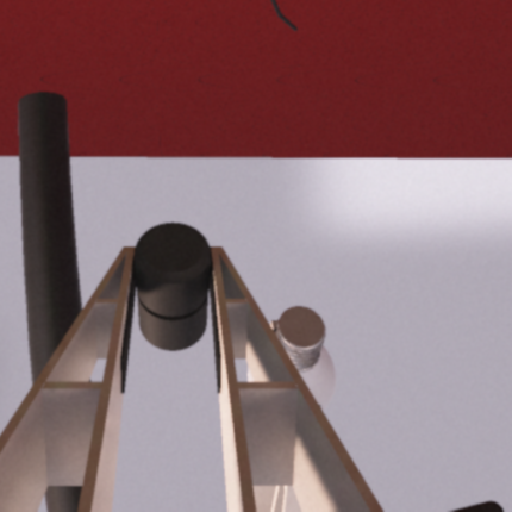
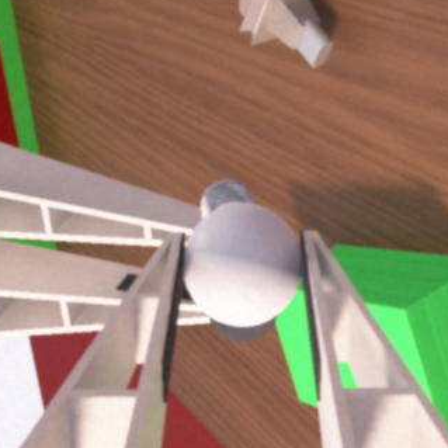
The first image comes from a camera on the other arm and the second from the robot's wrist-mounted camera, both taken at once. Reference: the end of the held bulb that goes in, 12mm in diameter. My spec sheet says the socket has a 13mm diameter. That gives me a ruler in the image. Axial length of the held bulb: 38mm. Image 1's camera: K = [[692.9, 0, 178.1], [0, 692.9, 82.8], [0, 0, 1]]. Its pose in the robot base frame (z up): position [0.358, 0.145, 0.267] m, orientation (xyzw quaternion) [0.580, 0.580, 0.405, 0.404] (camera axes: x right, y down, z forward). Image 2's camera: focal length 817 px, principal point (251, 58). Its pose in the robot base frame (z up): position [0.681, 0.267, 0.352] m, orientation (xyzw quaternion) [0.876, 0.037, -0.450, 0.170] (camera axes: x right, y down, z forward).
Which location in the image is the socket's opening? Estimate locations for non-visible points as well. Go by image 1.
(173, 320)

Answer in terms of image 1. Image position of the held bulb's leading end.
(301, 326)

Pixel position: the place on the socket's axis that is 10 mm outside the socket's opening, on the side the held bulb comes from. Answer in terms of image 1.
(173, 342)

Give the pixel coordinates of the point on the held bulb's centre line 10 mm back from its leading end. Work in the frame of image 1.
(297, 346)

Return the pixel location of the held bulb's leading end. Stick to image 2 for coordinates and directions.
(226, 201)

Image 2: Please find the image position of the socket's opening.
(243, 314)

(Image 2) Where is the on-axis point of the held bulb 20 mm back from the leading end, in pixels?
(238, 246)

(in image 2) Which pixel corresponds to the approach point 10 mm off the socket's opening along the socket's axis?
(247, 340)

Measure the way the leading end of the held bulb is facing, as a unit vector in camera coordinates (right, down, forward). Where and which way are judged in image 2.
[-0.15, -0.30, 0.94]

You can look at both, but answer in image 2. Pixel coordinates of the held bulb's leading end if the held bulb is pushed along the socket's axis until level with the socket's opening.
(226, 199)

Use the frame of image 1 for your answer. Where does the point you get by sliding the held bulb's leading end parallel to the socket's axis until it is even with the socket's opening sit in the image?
(302, 324)

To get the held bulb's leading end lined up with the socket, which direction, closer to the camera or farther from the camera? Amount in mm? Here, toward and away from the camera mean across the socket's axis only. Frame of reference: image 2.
31.8 mm farther

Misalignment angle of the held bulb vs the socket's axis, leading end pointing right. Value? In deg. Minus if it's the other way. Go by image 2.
-3.9

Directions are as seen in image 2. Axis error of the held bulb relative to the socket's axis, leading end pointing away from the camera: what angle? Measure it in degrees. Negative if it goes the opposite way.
0.6
